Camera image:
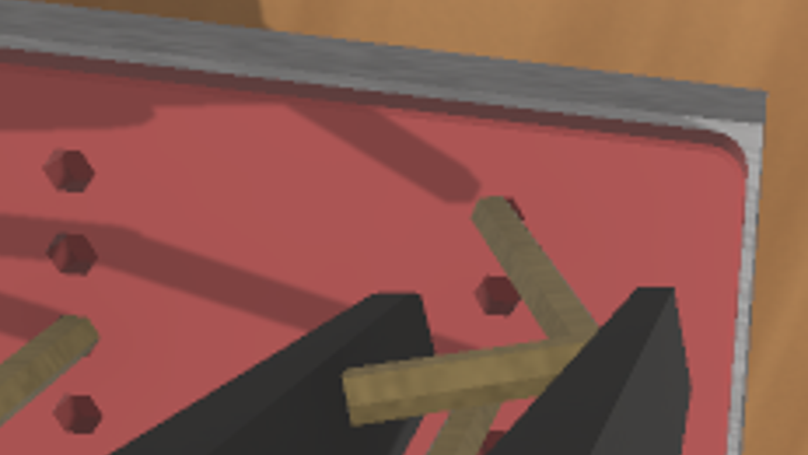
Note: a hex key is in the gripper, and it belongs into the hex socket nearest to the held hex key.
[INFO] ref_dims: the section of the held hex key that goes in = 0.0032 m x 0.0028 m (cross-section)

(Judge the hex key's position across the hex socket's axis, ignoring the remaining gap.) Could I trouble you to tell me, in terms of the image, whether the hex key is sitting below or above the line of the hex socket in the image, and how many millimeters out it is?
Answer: Above, 1 mm
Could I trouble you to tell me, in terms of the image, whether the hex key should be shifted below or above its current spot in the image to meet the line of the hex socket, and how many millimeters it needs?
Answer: Below, 1 mm
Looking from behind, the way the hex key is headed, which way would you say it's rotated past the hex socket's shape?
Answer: Counterclockwise.
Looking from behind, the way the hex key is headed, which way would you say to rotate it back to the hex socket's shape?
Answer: Clockwise.
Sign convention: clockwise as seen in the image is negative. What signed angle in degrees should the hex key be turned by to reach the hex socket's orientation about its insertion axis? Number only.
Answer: -10
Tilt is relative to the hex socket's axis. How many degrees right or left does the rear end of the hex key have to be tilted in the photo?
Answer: 17° left.
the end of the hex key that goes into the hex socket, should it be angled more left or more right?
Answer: right
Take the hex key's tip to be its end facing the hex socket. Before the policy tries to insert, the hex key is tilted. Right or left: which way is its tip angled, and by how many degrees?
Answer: Left, 17 degrees
